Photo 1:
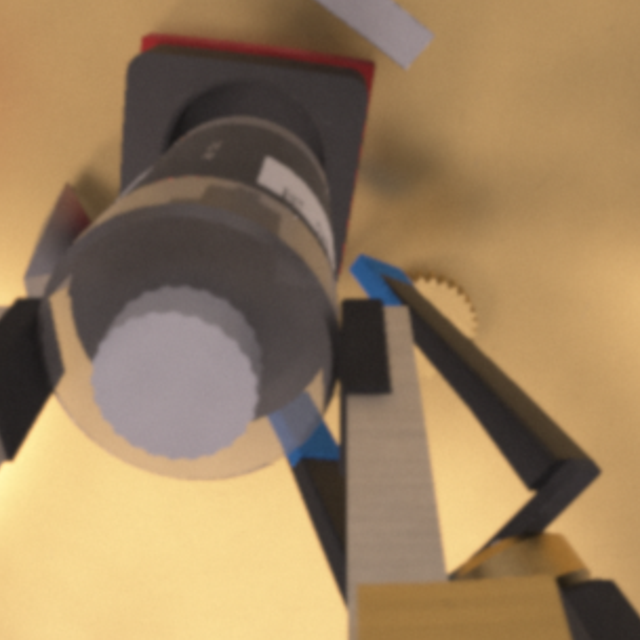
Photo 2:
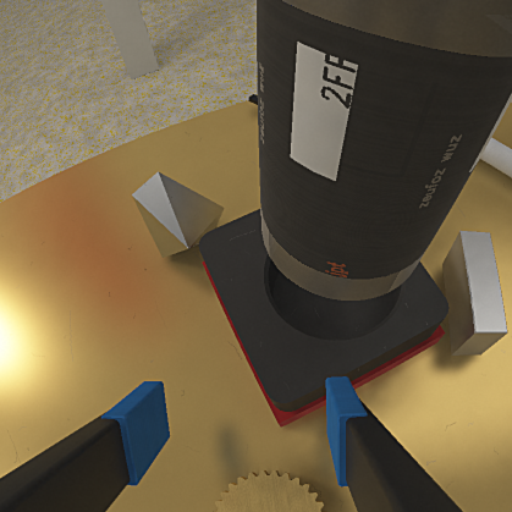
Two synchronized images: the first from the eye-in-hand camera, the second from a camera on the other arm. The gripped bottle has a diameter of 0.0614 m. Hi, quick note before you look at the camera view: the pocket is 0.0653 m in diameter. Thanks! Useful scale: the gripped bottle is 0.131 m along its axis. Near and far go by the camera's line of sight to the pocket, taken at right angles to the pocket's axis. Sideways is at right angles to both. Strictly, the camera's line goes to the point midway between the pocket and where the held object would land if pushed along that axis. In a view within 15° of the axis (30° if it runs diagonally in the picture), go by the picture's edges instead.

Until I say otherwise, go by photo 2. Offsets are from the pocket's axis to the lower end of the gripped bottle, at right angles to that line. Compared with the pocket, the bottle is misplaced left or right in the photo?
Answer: Right

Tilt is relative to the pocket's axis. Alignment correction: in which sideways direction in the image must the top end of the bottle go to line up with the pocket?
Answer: Left

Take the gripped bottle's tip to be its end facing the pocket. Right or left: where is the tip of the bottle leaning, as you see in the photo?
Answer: left

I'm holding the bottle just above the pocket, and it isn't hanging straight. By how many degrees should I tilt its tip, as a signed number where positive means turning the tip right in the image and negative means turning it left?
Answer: 5°

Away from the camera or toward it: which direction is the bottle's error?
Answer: Toward the camera.

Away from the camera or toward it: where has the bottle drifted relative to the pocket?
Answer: Toward it
